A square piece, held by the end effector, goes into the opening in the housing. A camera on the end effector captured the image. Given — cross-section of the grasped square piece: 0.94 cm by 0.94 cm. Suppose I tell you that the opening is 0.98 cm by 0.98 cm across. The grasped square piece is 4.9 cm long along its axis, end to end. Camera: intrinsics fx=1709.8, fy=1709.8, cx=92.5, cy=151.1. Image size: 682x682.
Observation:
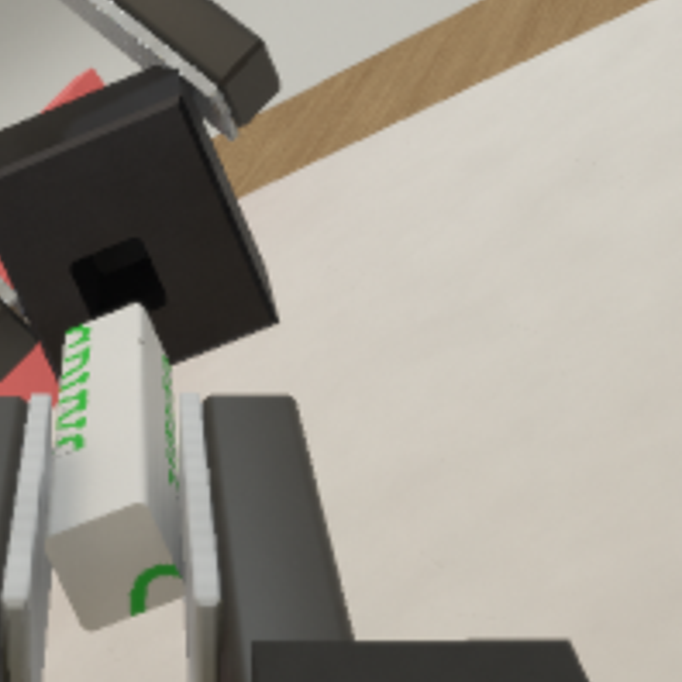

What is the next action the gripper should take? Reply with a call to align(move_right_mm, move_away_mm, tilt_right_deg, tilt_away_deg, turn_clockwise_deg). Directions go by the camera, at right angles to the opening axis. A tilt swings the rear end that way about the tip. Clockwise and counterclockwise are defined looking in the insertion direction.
align(-0.1, 0.1, 0, 0, 0)
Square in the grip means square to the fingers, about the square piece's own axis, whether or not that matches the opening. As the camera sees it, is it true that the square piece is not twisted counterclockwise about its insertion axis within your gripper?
No
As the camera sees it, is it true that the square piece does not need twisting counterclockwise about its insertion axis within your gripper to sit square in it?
Yes
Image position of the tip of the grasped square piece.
[118, 354]
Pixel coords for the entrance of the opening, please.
[118, 284]
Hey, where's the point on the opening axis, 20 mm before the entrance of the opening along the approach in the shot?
[117, 341]
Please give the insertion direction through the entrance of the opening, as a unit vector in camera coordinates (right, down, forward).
[0.02, -0.25, 0.97]
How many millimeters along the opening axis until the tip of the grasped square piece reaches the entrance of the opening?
24 mm
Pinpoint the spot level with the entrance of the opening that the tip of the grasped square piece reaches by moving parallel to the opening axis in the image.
[119, 283]
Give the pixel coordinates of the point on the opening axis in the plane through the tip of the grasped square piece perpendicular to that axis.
[117, 354]
